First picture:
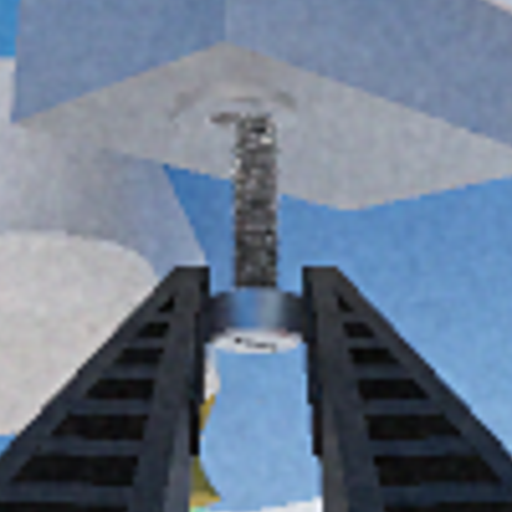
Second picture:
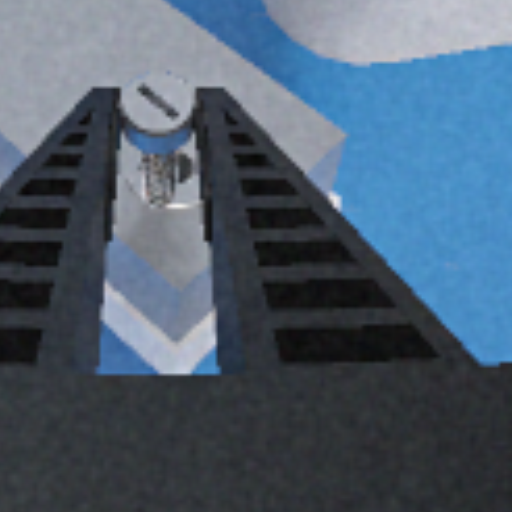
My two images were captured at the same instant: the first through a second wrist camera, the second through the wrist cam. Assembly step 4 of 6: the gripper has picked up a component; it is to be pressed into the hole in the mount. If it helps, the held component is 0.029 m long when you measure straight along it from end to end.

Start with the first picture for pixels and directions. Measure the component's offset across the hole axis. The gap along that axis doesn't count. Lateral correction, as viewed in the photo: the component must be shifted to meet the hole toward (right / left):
Left

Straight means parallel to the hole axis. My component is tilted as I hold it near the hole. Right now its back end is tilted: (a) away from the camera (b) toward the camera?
b

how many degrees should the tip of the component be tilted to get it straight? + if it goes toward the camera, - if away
+5°

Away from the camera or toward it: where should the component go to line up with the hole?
Away from it

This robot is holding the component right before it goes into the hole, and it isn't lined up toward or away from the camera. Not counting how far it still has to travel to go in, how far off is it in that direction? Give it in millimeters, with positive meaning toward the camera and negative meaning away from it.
+7.2 mm
